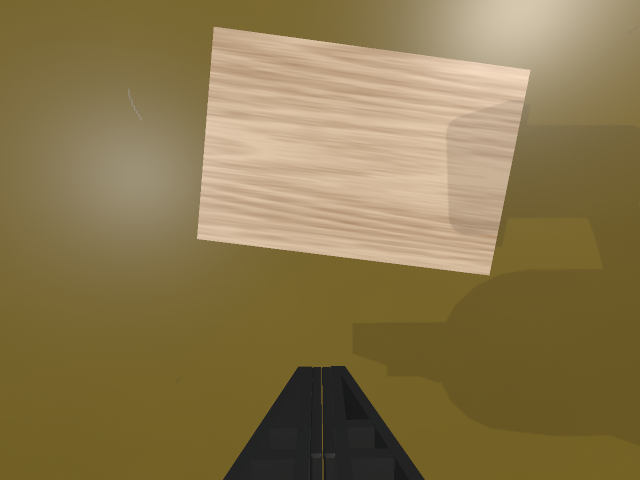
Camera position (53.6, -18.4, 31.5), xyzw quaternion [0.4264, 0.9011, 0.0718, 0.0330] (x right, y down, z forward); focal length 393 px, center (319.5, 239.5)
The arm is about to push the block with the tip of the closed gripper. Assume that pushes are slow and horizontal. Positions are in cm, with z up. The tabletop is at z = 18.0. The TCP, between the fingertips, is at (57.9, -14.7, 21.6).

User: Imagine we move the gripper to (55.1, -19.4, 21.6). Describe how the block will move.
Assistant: It slides, and turns clockwise by about 25° (seen from above).
